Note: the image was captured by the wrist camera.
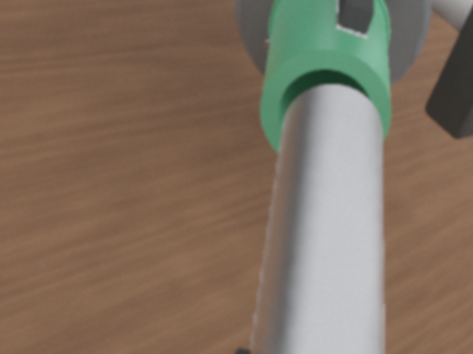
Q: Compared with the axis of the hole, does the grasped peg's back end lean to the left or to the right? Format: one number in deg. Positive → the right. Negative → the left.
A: -1

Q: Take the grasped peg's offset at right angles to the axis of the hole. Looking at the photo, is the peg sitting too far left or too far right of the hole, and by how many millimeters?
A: Too far right, 2.2 mm

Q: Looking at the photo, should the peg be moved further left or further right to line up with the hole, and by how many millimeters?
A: Further left, 2.2 mm

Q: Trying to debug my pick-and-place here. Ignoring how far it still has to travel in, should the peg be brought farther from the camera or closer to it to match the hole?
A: Farther

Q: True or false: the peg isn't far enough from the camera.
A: True
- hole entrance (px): (325, 115)
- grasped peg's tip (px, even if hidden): (332, 129)
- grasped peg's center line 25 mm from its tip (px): (329, 180)
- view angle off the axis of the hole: 29 degrees
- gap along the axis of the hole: 16.9 mm
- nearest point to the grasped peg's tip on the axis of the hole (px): (324, 145)
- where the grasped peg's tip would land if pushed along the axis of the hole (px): (333, 99)
